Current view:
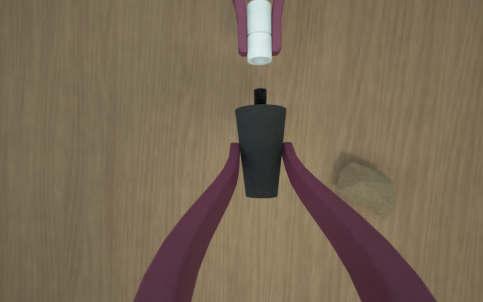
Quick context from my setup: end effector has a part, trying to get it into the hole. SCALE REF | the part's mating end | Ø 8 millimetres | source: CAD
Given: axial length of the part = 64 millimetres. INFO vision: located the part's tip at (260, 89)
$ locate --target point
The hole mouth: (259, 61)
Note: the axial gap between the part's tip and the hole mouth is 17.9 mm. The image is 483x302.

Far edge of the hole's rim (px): (259, 63)
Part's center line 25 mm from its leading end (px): (260, 130)
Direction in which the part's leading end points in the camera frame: [-0.01, -1.00, 0.05]
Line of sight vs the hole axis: 71°
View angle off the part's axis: 72°
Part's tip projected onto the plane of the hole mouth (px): (259, 60)
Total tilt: 5°
